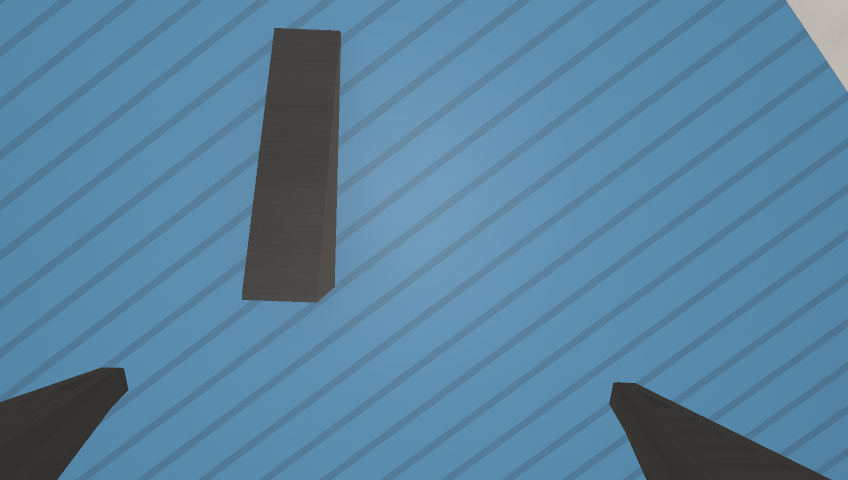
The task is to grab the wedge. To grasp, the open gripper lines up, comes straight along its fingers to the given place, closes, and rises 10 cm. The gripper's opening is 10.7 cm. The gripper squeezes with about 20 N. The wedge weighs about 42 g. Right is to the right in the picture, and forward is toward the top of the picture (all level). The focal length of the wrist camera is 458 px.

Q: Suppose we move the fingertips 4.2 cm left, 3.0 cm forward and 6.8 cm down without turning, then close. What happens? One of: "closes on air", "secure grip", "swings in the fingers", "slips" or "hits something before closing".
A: secure grip

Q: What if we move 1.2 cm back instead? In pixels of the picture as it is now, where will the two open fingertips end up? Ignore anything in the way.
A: (129, 433) and (609, 446)

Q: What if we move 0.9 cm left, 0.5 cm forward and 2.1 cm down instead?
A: (141, 329) and (543, 341)

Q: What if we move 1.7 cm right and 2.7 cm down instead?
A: (250, 342) and (630, 354)

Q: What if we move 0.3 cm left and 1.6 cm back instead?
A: (114, 449) and (593, 462)
